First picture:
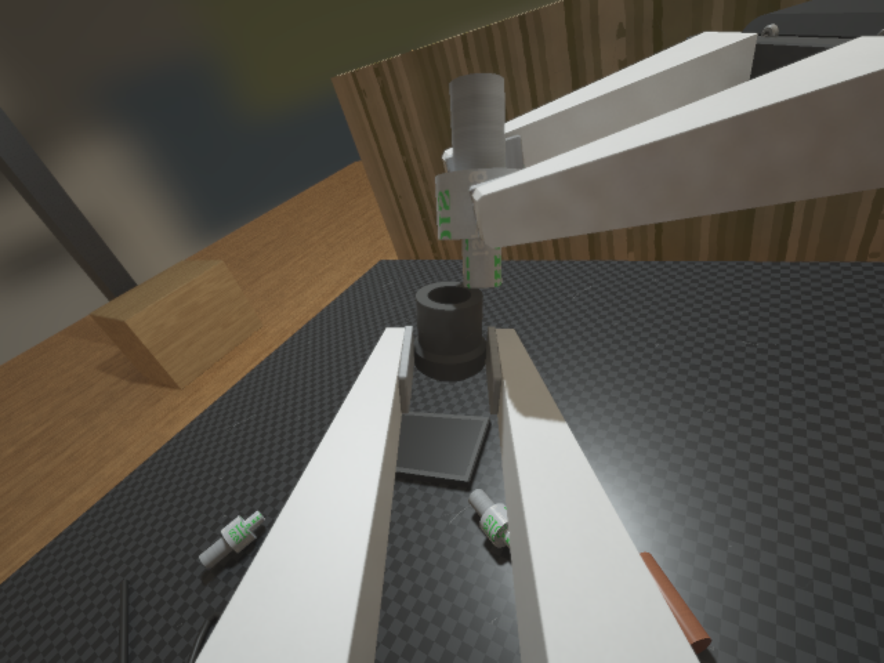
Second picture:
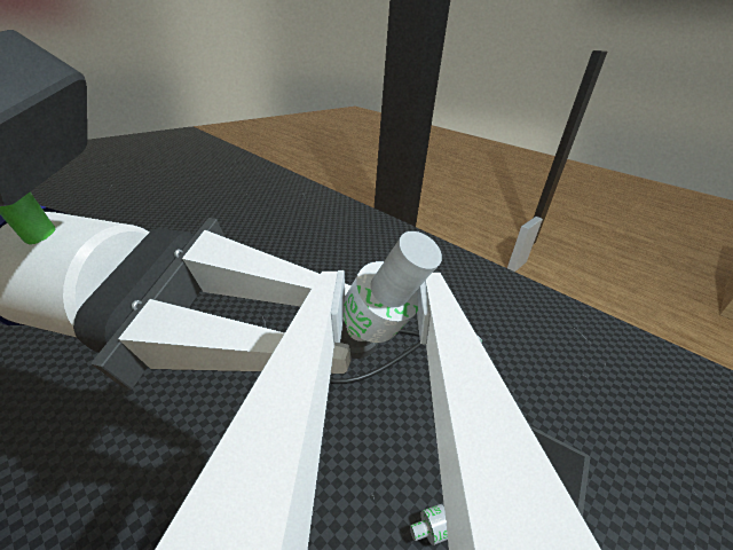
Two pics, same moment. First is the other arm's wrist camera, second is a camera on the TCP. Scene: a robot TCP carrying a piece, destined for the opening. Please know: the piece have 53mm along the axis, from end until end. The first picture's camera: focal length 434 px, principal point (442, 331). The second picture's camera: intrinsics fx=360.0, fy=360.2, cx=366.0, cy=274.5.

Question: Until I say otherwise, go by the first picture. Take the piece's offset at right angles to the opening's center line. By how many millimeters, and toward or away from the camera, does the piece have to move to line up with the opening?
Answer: 3 mm toward the camera.
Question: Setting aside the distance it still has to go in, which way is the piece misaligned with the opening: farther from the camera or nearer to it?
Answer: Farther
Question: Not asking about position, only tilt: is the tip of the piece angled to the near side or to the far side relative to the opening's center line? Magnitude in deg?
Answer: 17 degrees to the near side
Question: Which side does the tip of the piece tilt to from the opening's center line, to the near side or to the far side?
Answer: Near side
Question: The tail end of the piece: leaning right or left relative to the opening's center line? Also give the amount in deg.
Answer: 3 degrees left
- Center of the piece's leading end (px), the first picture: (482, 285)
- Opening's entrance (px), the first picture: (449, 294)
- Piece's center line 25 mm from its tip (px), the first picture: (480, 195)
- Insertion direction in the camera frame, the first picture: [0.02, 0.87, 0.49]
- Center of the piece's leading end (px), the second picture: (358, 329)
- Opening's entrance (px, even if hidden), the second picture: (359, 311)
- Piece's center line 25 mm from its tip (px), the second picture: (383, 297)
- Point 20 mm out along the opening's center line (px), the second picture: (362, 282)
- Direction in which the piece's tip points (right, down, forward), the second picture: [-0.37, 0.56, 0.74]
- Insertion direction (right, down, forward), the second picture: [-0.08, 0.63, 0.77]
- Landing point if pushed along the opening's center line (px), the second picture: (358, 331)
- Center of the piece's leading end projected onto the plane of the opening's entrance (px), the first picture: (482, 290)
